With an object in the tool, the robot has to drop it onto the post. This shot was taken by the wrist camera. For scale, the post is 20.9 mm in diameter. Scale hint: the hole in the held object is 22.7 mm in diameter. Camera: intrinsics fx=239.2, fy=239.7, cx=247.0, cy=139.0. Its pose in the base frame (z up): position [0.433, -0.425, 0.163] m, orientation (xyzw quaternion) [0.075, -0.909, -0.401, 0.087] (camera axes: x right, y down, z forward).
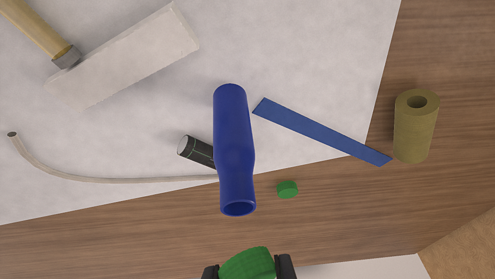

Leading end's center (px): [243, 261]
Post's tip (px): [238, 208]
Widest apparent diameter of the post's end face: 35 px
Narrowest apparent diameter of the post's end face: 16 px
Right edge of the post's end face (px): [255, 207]
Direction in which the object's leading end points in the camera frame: [-0.40, -0.63, 0.66]
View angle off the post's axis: 64 degrees
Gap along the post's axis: 26.9 mm
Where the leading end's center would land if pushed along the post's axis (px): [239, 211]
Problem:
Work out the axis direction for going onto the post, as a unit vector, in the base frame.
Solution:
[0.00, 0.00, -1.00]
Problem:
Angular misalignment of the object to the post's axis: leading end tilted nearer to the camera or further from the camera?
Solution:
Further
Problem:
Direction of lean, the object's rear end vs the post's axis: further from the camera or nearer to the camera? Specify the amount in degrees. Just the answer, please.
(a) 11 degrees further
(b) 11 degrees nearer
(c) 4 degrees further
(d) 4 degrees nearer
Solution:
d
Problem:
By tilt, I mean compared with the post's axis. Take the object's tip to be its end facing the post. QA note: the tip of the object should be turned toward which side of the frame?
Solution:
Right
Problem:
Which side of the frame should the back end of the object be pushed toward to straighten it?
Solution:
Left
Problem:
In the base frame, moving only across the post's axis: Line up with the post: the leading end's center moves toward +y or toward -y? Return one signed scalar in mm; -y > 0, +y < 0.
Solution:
3.4
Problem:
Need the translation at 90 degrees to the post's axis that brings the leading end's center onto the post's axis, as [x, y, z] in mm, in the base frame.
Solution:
[1.4, -3.4, 0.0]
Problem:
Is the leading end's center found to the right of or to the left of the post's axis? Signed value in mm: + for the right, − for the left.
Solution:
0.6
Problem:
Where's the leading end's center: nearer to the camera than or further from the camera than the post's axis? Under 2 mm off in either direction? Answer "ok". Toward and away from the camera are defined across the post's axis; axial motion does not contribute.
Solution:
Further
